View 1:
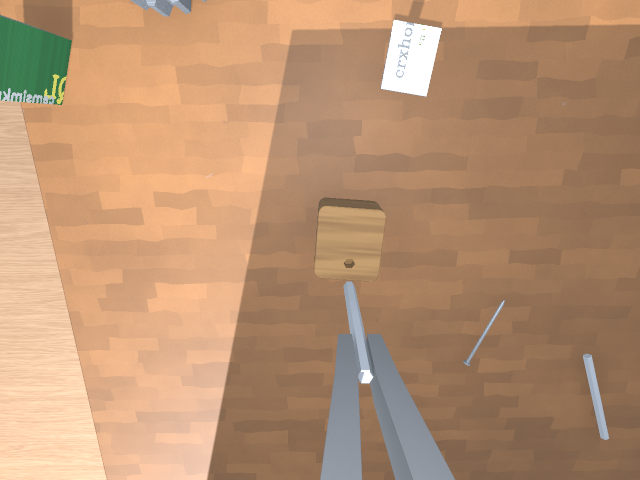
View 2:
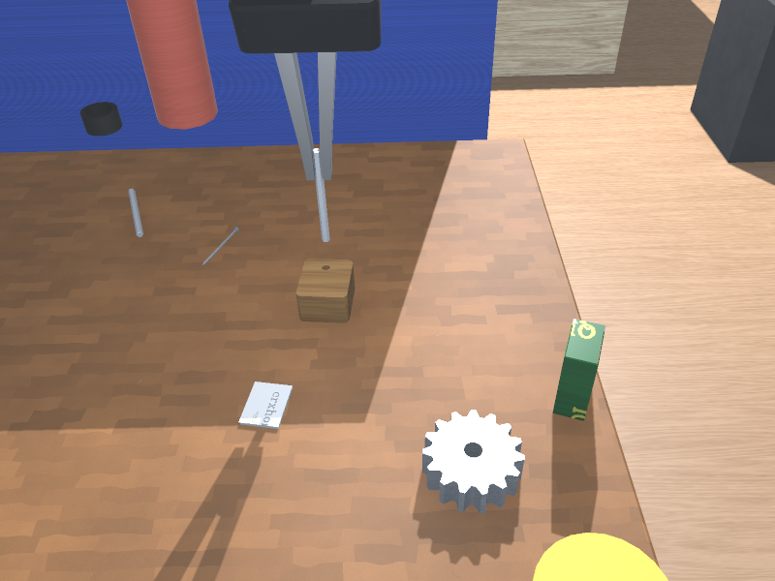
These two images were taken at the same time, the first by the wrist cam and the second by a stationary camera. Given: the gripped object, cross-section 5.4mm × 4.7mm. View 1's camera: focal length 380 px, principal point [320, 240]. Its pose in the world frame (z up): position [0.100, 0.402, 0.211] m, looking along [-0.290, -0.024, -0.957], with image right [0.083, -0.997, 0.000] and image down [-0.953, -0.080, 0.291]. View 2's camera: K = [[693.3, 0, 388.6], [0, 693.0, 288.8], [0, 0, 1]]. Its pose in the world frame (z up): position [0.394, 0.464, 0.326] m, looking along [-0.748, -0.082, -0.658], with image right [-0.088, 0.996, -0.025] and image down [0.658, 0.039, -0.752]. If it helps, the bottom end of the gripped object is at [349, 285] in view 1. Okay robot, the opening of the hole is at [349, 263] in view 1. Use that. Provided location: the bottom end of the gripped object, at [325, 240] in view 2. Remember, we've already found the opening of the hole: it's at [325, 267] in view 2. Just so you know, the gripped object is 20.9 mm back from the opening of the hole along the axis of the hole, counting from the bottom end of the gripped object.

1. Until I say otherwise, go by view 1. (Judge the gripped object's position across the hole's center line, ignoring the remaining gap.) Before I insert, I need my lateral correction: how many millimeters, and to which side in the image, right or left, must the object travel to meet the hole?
2.3 mm, right

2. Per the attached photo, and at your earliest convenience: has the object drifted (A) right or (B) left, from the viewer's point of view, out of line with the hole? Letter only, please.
B

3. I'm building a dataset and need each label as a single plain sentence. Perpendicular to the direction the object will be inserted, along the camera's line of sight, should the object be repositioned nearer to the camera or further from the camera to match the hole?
It should be repositioned nearer to the camera.

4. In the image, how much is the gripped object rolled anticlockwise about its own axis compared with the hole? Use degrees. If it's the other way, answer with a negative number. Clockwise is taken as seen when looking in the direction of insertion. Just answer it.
4

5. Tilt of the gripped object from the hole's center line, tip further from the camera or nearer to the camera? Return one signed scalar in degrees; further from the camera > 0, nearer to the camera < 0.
0
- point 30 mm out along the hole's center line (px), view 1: [354, 287]
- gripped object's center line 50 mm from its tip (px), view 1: [359, 343]
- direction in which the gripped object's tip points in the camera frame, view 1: [0.00, -0.29, 0.96]
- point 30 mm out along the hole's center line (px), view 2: [321, 232]
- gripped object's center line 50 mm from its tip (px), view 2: [319, 176]
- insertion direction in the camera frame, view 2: [0.02, 0.75, 0.66]
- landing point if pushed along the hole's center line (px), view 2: [328, 264]
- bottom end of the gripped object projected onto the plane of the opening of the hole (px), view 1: [346, 269]
